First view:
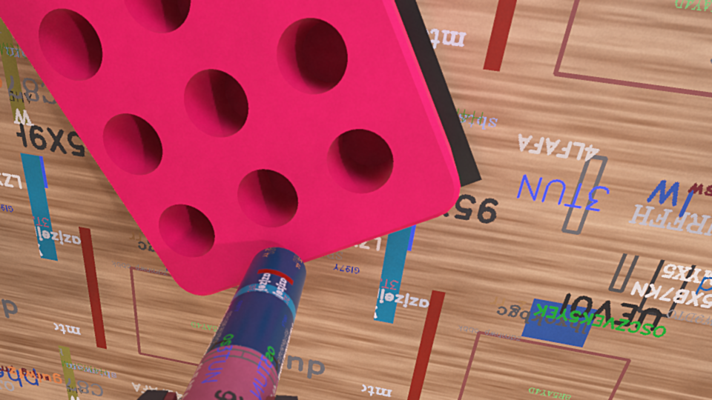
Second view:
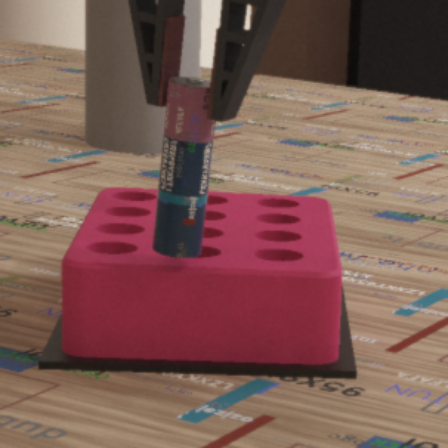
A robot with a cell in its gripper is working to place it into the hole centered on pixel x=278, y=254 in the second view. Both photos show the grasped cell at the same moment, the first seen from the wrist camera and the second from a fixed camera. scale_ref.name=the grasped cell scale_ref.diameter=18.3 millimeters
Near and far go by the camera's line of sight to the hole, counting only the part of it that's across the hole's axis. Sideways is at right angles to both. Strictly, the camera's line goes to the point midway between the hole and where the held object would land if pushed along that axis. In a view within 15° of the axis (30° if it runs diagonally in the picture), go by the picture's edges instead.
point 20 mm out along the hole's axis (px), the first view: (349, 184)
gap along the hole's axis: 0.0054 m

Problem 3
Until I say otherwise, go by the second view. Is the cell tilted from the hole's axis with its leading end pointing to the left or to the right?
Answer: left
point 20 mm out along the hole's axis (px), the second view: (280, 205)
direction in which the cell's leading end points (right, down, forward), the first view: [0.04, -0.38, 0.92]
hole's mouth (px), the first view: (359, 162)
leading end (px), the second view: (176, 251)
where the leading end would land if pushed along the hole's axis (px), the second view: (176, 265)
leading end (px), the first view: (278, 271)
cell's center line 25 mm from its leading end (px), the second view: (183, 187)

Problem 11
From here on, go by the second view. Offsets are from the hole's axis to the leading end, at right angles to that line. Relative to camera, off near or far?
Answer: Near

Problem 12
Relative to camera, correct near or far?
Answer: Far

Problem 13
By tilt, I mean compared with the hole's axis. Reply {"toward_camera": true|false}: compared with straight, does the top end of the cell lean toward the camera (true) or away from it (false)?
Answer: {"toward_camera": true}

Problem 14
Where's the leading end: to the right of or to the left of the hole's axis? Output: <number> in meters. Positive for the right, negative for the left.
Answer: -0.0391

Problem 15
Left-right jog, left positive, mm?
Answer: -39.1 mm
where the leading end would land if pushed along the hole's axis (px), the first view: (283, 262)
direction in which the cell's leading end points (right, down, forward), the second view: [-0.17, 0.93, 0.34]
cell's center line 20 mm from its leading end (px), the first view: (263, 309)
